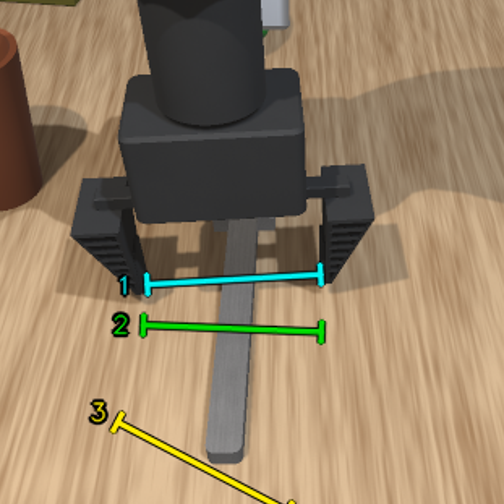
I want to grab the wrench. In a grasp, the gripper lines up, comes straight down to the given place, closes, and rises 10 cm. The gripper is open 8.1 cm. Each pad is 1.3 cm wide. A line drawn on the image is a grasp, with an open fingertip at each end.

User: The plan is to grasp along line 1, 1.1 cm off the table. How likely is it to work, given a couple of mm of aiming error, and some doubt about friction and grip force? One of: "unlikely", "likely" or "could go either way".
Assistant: unlikely
